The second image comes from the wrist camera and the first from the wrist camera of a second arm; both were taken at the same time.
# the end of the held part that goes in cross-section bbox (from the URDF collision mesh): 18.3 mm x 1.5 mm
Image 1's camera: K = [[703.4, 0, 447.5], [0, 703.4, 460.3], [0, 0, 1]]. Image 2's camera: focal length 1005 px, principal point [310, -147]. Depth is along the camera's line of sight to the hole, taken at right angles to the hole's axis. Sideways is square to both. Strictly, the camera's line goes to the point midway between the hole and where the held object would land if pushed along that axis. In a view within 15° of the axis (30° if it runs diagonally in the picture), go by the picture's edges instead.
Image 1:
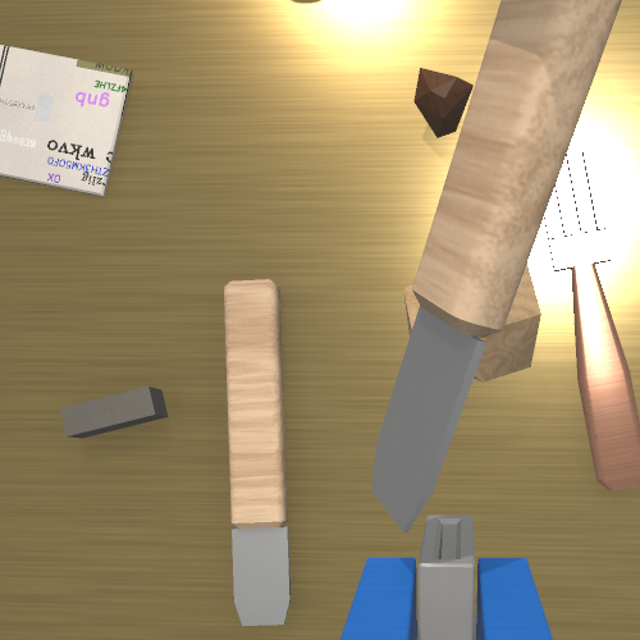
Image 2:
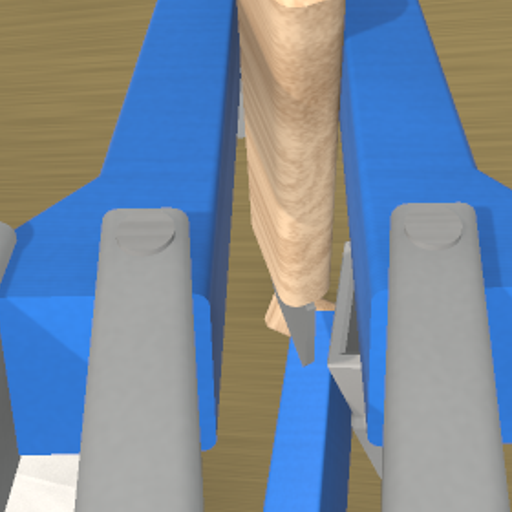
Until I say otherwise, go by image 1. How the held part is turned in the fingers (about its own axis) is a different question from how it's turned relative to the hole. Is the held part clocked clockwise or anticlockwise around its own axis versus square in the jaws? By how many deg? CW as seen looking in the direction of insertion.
Anticlockwise, 21°
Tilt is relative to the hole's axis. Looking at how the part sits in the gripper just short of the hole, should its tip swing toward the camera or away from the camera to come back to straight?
Its tip should swing 8° toward the camera.
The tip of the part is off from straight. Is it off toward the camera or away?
away
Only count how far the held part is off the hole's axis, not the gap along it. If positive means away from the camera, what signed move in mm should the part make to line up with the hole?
+9.8 mm
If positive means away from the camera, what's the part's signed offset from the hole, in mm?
-9.8 mm
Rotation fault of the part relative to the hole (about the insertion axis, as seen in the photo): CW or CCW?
CCW
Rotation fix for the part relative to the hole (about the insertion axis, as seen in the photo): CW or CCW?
CW
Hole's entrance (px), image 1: [448, 537]
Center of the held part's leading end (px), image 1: [388, 510]
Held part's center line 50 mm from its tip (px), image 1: [494, 191]
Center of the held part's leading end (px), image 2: [290, 330]
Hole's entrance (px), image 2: [357, 299]
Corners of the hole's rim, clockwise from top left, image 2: [357, 253], [370, 253], [358, 350], [344, 349]
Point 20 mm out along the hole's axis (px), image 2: [329, 241]
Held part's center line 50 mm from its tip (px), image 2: [289, 203]
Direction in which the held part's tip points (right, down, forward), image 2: [-0.01, 0.71, 0.70]
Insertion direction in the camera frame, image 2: [0.28, 0.78, 0.55]
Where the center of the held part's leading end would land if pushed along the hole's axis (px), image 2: [303, 352]
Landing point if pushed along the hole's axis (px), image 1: [388, 557]
